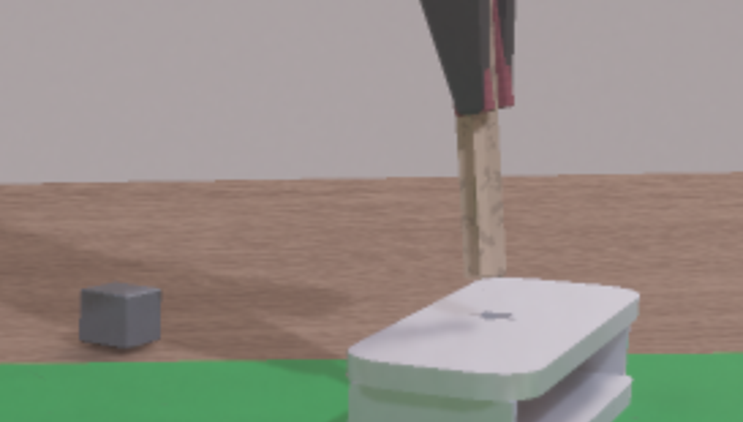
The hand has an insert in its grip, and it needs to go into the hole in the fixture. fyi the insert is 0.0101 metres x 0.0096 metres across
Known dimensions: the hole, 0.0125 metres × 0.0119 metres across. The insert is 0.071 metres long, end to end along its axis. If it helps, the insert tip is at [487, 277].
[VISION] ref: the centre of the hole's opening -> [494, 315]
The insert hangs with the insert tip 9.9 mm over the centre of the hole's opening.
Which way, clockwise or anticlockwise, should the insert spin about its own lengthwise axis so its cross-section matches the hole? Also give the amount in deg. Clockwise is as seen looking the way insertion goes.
Unclear from this view: somewhere between 8° clockwise and 22° anticlockwise. I'd look again from closer, or from another side.
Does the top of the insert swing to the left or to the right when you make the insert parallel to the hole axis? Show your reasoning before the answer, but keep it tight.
Bottom at [487, 277]
30 mm back along its center line: [480, 148]
If it were straight, that would be at [495, 148]
The difference has a component of 15.1 px to the left
At about 4.37 px/mm, that's 15.1 / 4.37 = 3.5 mm
Its top leans asin(3.5 / 30) = 7° that way, so its bottom points to the right
Final answer: Right
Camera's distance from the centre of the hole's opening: 45.2 cm
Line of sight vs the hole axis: 80°
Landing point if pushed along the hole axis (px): [484, 319]
